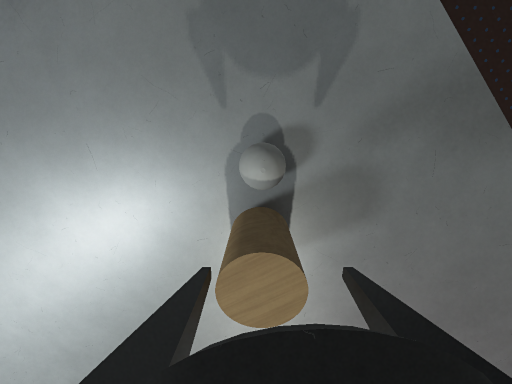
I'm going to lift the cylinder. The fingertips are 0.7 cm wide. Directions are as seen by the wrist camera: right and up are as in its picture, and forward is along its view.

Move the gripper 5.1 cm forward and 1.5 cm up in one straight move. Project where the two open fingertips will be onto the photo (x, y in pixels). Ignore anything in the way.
(226, 226) and (313, 225)

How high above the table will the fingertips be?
5.3 cm

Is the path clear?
Yes.

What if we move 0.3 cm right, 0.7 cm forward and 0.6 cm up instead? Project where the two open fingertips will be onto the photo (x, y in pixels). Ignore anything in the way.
(219, 256) and (342, 255)

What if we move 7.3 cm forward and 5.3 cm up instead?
(230, 180) and (305, 180)

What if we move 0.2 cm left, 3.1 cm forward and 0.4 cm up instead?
(219, 246) and (318, 246)
